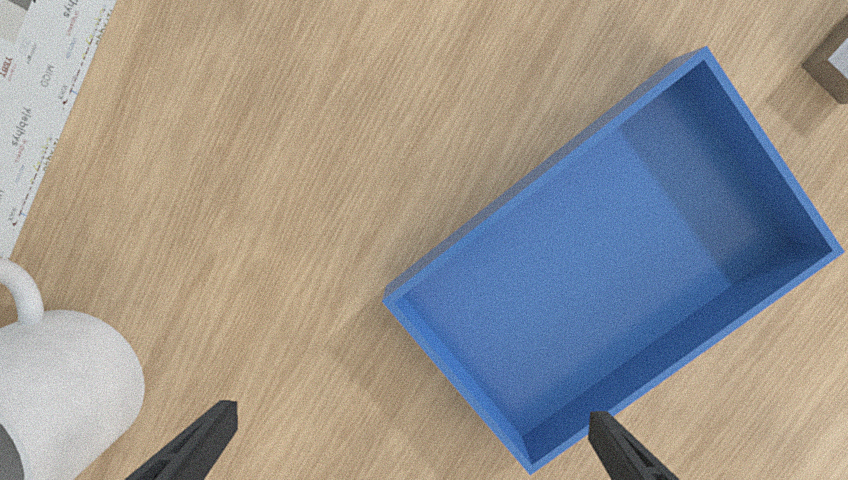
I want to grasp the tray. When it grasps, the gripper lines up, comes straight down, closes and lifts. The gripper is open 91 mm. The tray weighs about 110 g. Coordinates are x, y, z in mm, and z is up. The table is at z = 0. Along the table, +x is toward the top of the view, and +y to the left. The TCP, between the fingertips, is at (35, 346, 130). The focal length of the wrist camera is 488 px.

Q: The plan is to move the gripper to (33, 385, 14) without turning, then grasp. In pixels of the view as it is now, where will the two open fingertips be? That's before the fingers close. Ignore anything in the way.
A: (246, 295) and (430, 301)

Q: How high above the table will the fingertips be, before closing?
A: 14 mm

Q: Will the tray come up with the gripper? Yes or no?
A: Yes
